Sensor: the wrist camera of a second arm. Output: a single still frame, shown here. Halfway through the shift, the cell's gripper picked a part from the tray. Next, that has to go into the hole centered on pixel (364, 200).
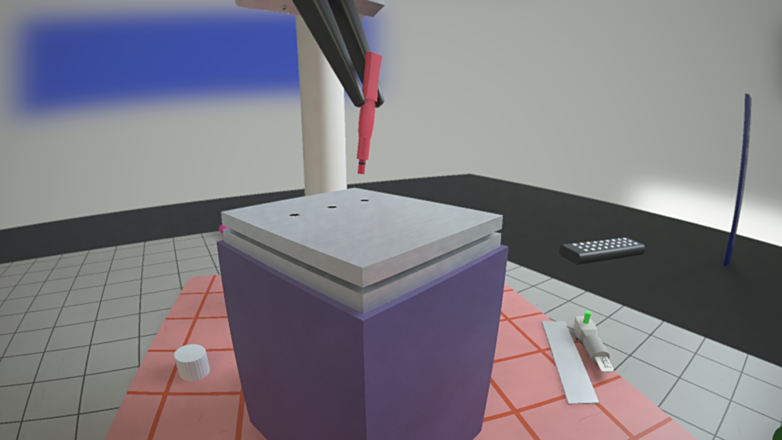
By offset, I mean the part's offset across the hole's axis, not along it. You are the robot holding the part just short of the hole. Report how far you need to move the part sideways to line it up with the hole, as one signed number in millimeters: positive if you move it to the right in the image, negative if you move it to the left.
+1.8 mm
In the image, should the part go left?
No
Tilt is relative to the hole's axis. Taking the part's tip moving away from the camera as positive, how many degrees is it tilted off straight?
-6°
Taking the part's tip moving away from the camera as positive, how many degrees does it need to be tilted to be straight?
6°
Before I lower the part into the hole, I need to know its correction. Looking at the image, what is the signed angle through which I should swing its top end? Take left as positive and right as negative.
6°
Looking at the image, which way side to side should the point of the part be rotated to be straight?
Right
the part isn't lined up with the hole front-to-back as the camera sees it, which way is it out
back, away from the camera
